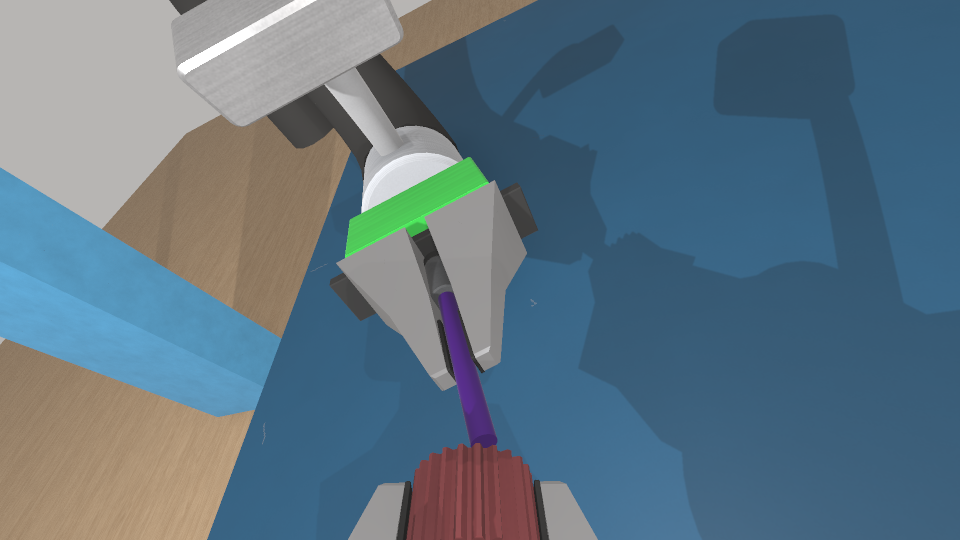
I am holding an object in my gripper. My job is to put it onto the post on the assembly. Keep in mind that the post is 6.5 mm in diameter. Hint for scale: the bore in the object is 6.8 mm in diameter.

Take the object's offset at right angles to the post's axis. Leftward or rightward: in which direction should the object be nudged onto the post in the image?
Rightward
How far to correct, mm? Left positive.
-4.3 mm
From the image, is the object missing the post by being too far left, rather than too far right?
Yes
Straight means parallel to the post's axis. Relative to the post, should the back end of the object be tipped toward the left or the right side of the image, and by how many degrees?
Toward the right side, 12 degrees
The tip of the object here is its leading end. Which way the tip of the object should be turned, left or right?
It should be turned to the left.
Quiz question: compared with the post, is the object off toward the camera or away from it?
Toward it
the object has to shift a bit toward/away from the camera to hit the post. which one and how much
away, 0.8 mm
